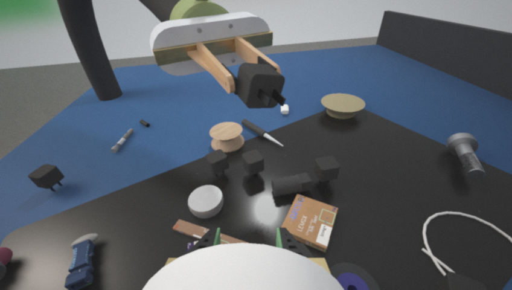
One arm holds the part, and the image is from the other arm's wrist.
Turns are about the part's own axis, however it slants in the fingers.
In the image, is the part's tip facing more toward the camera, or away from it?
Toward
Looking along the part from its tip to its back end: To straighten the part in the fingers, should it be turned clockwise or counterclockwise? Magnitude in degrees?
Counterclockwise, 15.0°
